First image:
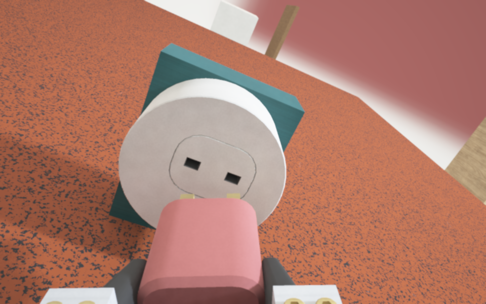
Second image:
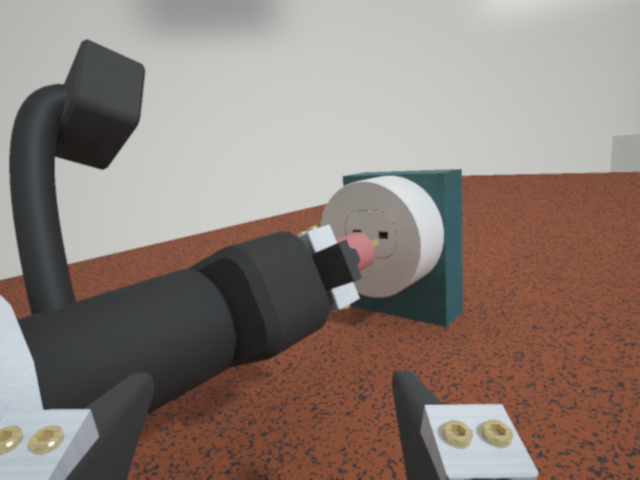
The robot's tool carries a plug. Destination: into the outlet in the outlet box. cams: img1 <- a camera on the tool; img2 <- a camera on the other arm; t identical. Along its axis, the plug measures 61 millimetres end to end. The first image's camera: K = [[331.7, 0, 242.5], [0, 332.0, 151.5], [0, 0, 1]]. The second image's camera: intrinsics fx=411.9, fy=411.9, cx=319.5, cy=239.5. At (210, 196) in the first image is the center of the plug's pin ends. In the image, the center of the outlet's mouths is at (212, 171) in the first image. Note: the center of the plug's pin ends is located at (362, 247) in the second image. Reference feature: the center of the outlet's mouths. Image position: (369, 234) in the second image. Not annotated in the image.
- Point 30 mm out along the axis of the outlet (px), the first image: (208, 204)
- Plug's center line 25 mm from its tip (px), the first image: (207, 231)
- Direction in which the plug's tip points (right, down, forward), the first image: [-0.04, -0.46, 0.89]
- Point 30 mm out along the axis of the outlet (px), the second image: (345, 243)
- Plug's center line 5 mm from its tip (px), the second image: (359, 249)
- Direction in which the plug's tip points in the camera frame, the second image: [0.60, -0.25, 0.76]
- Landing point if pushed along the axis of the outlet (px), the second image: (373, 243)
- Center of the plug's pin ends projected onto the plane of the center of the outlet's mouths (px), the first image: (212, 182)
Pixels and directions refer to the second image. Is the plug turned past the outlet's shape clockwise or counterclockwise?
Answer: counterclockwise
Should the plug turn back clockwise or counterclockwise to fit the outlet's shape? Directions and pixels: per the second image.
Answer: clockwise
